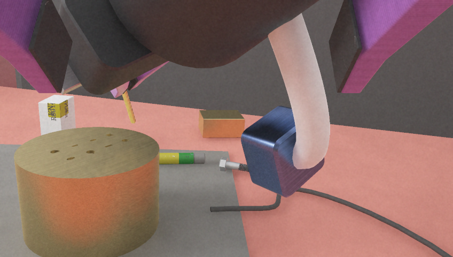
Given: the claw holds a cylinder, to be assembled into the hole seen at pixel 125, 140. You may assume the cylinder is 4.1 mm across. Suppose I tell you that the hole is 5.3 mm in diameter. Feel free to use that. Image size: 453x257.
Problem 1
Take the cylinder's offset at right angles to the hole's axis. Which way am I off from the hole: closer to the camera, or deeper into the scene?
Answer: Deeper into the scene.
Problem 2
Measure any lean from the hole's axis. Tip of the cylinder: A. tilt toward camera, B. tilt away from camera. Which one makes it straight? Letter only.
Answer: A
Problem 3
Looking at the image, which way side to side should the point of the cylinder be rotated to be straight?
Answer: Left
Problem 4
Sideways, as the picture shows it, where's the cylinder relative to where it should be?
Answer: Too far right
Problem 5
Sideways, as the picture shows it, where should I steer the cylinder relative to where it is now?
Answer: Further left
